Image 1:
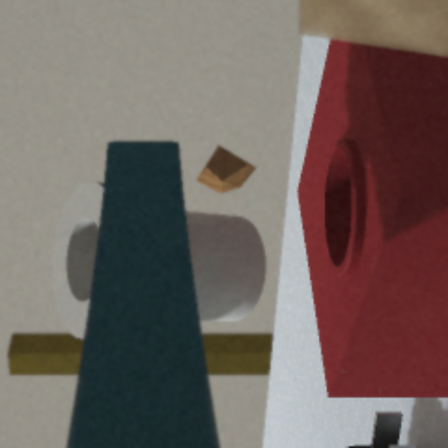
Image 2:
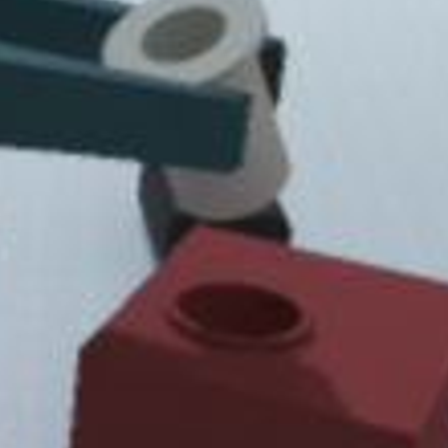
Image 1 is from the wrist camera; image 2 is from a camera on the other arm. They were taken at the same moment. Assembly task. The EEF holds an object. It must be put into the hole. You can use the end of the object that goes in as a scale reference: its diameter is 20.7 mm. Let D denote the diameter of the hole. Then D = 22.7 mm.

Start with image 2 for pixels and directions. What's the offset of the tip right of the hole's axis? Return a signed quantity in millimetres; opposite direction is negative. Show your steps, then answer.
Tip at (234, 179), hole at (239, 309)
Gap along the axis ≈ 19.5 mm
Pushed straight in, it lands at (220, 279)
Its miss has a component of 22.9 px left
Scale that way ≈ 5.6 px/mm
Offset = 22.9 / 5.6 = 4.1 mm
Answer: -4.1

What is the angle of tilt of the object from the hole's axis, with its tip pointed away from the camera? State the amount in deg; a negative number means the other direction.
22

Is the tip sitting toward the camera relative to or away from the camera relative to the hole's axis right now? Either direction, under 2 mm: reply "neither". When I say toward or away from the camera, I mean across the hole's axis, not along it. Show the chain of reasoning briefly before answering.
Image 2: tip at (234, 179), hole at (239, 309)
Image 1: tip at (233, 268), hole at (337, 207)
Let g be the gap along the axis, d the offset away from image 2's camera, and s the offset to the right in image 2
s ≈ -4.1 mm
In image 2 it looks 22.6 mm out along the axis: 0.91 g + 0.41 d = 22.6
In image 1 it looks 11.9 mm across the axis (down is positive): 0.81 d - 0.58 s = 11.9
Solving: g = 19.5 mm, d = 11.8 mm
Answer: away

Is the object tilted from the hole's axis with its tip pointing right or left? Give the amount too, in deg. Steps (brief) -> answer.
Tip at (234, 179)
30 mm back along its center line: (187, 46)
If it were straight, that would be at (256, 13)
The difference has a component of 62.6 px left
At about 5.96 px/mm, that's 62.6 / 5.96 = 10.5 mm
Its tail end leans asin(10.5 / 30) = 20° that way, so its tip points right
Answer: 20° right
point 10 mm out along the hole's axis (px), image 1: (285, 207)
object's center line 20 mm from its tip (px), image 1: (145, 263)
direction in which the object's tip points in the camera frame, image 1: [0.87, 0.06, 0.49]
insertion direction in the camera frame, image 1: [1.00, 0.00, 0.00]
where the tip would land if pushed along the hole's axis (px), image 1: (332, 268)

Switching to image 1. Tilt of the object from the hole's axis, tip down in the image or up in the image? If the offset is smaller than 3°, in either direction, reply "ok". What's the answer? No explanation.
down

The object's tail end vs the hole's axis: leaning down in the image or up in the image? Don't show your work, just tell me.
up
